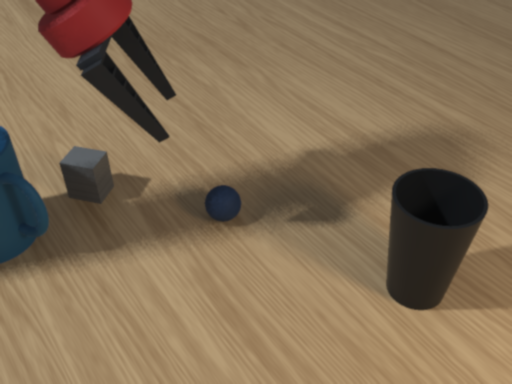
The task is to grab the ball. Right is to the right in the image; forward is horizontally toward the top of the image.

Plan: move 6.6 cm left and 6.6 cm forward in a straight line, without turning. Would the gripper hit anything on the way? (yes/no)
no
